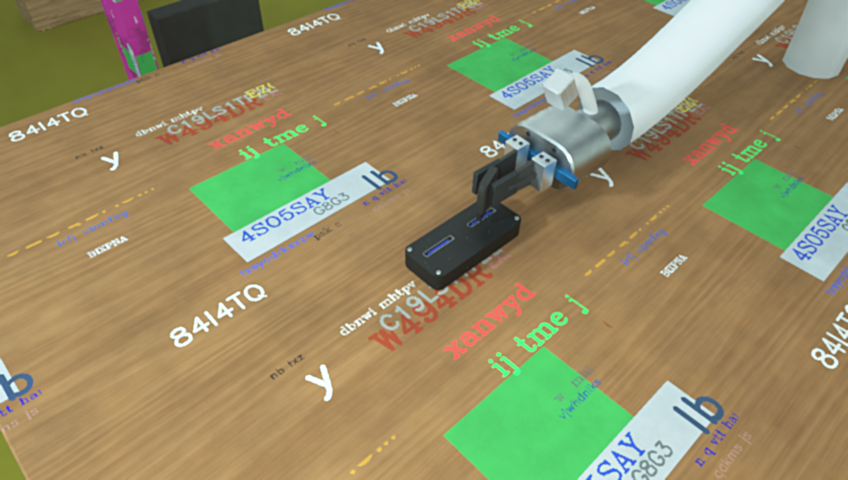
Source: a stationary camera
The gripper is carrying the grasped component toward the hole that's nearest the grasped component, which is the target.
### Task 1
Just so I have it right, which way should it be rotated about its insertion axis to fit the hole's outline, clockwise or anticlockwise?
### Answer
Clockwise
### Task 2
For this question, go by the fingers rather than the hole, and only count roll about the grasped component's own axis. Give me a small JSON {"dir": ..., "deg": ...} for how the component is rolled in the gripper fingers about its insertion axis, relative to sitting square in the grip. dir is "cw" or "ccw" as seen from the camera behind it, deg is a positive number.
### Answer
{"dir": "ccw", "deg": 25}
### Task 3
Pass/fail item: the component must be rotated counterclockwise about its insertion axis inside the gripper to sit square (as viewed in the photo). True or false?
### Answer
False
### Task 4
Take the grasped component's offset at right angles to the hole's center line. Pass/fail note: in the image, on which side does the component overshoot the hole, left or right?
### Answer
Right
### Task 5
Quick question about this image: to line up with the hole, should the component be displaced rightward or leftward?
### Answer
It should be displaced leftward.
